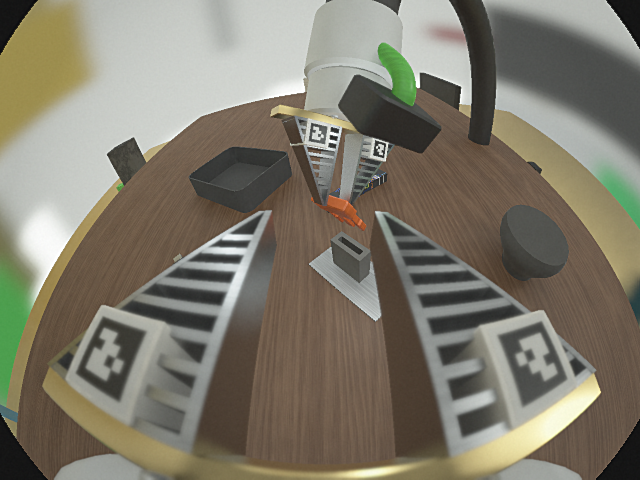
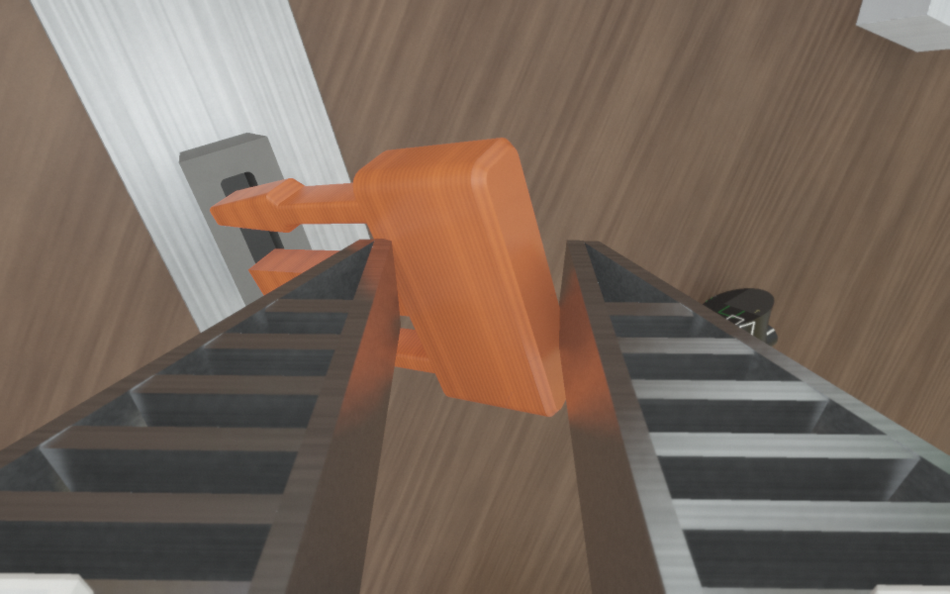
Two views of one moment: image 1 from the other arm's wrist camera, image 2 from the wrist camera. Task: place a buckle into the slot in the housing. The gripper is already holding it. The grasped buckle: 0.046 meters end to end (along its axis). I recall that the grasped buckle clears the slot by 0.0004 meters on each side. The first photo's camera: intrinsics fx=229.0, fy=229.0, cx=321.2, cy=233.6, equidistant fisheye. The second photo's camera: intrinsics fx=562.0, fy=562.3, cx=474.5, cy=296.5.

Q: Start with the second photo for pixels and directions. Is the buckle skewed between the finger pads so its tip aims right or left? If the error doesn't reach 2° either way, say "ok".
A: left
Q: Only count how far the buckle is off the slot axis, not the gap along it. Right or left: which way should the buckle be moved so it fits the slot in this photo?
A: right
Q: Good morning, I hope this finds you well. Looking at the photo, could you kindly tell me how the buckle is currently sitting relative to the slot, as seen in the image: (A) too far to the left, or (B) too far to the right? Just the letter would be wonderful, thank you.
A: A
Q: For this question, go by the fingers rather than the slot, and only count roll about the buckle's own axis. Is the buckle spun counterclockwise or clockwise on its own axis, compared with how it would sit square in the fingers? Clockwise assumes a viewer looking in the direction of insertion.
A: counterclockwise
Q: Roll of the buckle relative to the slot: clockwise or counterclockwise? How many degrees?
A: counterclockwise, 8°
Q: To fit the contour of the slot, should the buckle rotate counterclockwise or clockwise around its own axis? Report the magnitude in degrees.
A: clockwise, 8°
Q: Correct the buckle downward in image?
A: Yes
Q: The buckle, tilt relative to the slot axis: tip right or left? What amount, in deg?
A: left, 30°
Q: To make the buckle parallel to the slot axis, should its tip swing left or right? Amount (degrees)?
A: right, 30°
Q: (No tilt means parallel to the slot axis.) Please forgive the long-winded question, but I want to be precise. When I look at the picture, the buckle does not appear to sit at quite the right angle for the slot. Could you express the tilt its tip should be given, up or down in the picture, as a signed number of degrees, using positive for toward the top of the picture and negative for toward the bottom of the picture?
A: +6°
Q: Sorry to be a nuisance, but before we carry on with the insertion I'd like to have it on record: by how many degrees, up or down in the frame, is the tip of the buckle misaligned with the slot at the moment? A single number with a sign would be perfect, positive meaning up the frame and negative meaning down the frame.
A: -6°
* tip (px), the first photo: [353, 223]
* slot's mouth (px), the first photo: [350, 245]
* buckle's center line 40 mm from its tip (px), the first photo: [331, 203]
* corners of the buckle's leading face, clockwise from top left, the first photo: [343, 216], [366, 225], [363, 231], [340, 221]
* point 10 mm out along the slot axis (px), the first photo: [349, 238]
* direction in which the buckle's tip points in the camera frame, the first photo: [0.51, 0.33, 0.80]
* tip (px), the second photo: [268, 274]
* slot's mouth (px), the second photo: [266, 247]
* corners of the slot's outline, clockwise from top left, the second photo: [218, 180], [251, 170], [308, 306], [279, 318]
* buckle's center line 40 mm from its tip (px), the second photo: [490, 289]
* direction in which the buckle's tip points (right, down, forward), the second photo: [-0.83, -0.06, 0.55]
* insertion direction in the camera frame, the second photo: [-0.44, -0.27, 0.85]
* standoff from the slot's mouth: 29.1 mm
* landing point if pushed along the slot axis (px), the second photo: [249, 240]
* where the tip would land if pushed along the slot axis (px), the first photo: [353, 245]
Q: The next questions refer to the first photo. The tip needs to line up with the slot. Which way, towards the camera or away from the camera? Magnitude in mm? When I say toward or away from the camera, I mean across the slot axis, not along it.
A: away, 0.1 mm
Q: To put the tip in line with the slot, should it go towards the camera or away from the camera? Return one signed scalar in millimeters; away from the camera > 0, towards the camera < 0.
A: 0.1
